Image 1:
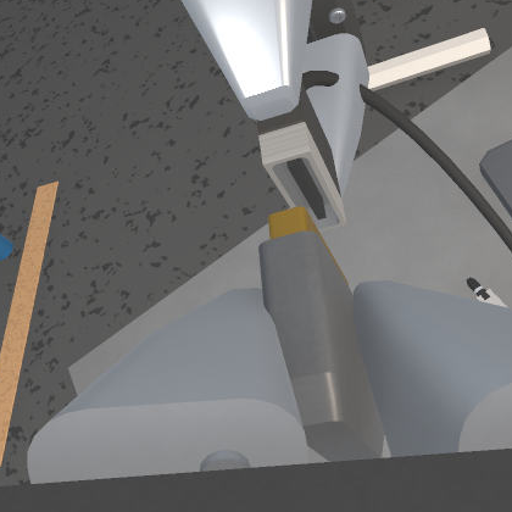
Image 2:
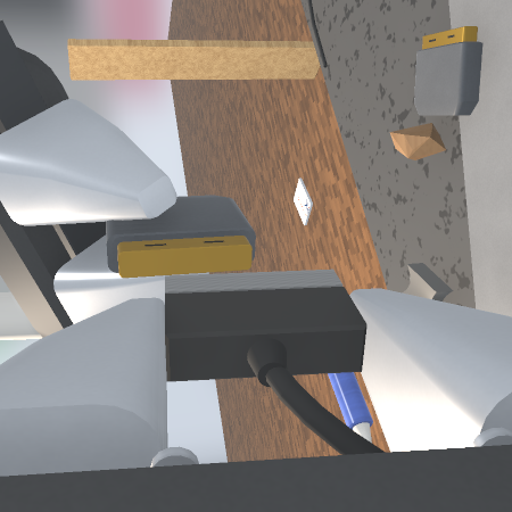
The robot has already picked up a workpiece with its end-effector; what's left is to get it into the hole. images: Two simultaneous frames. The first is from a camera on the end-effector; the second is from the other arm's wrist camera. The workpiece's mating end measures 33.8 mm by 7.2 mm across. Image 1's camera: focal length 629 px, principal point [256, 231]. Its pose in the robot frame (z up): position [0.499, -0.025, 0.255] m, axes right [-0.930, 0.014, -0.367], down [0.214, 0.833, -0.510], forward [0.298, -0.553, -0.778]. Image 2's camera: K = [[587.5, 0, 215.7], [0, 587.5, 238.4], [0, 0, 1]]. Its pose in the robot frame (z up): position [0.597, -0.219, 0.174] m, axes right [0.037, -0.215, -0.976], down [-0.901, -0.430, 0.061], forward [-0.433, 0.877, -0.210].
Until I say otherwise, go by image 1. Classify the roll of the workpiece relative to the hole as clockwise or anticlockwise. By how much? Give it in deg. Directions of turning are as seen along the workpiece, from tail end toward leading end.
1 deg anticlockwise
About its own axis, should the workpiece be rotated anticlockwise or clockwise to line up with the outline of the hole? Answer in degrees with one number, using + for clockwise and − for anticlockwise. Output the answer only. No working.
1
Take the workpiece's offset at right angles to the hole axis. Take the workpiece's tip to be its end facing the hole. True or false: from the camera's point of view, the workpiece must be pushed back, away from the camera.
True
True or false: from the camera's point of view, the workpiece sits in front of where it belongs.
True
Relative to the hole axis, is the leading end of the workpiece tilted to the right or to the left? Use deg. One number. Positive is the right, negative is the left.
1
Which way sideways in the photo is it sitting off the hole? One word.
left
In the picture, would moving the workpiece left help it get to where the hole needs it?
No
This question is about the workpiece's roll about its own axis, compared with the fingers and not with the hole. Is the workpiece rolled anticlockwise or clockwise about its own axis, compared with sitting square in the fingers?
anticlockwise
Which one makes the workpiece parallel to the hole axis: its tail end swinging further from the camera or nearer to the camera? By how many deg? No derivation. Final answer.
6 deg further
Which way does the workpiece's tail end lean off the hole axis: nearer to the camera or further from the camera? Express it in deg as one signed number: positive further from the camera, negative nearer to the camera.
-6
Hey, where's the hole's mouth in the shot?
[309, 197]
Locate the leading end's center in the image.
[311, 252]
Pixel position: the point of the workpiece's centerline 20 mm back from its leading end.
[325, 346]
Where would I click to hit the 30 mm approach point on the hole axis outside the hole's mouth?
[330, 319]
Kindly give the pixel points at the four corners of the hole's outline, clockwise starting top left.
[270, 166], [306, 155], [341, 223], [311, 231]
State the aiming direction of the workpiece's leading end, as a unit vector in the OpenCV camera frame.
[-0.08, -0.84, 0.54]
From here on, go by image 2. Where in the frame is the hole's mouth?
[249, 293]
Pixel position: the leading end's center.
[186, 261]
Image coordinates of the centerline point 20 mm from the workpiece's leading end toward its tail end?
[176, 231]
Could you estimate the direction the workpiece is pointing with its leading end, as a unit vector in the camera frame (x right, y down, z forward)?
[0.19, 0.38, -0.90]
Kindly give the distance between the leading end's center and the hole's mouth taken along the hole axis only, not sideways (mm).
19.9
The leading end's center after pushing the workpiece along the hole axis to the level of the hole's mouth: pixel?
[189, 299]
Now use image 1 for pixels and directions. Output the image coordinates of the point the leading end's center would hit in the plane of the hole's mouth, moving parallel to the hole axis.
[297, 169]
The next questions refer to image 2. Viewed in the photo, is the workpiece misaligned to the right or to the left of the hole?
Left
